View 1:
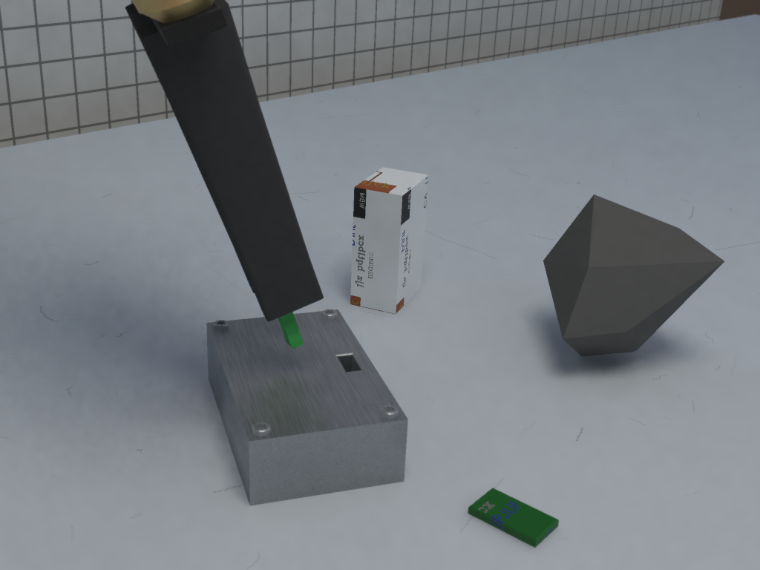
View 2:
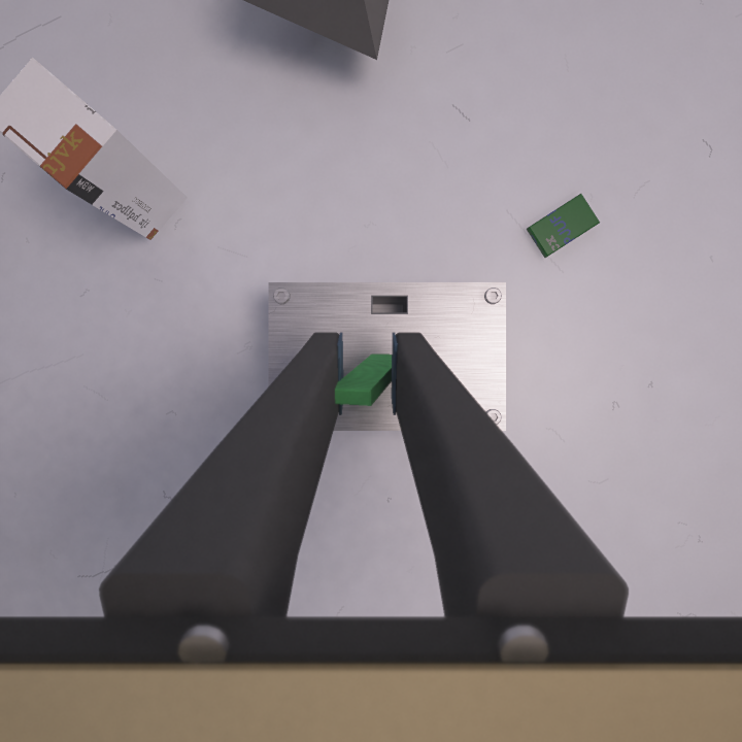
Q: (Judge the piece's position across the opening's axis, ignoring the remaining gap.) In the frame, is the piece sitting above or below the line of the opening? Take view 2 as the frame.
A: Below
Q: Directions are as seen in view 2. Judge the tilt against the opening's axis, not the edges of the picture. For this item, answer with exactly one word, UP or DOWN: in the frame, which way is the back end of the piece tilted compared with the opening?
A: DOWN
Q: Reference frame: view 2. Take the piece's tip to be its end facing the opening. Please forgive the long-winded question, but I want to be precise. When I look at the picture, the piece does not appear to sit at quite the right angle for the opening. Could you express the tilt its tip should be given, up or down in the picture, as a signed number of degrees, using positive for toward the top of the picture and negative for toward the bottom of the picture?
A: -15°
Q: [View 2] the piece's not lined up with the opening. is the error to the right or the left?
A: to the left
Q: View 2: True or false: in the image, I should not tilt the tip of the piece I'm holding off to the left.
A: False
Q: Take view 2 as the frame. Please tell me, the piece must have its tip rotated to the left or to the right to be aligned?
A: To the left.
